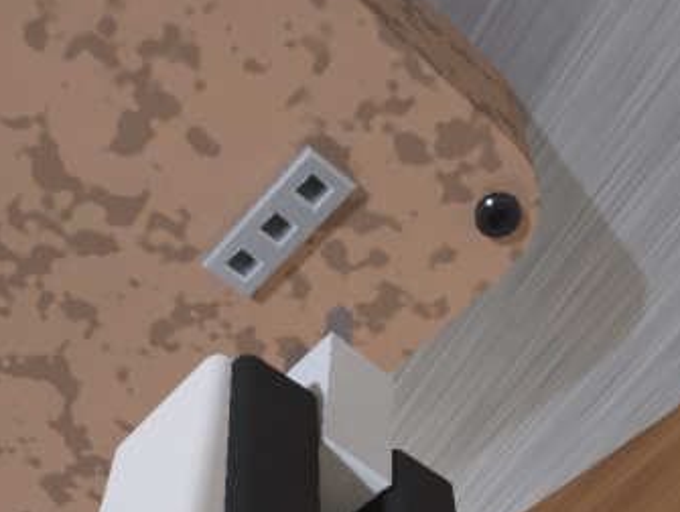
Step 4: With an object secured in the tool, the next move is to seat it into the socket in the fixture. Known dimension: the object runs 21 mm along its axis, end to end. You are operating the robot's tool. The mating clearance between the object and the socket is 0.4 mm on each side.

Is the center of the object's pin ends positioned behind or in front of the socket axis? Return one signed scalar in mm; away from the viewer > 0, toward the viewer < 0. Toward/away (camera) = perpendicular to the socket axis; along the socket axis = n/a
2

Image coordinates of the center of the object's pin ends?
(299, 352)

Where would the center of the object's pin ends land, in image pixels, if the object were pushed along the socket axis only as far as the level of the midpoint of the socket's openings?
(303, 245)

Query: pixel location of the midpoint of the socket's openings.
(276, 229)

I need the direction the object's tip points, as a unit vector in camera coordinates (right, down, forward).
[0.07, -0.70, 0.71]

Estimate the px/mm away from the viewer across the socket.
9.6
